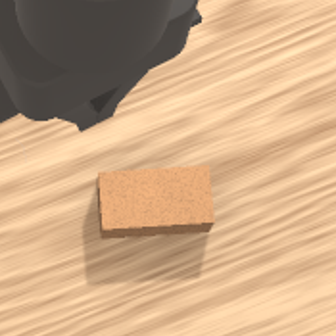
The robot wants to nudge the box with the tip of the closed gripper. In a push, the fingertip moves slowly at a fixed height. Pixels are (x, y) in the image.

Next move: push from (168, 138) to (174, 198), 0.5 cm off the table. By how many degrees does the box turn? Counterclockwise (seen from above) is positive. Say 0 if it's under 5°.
-36
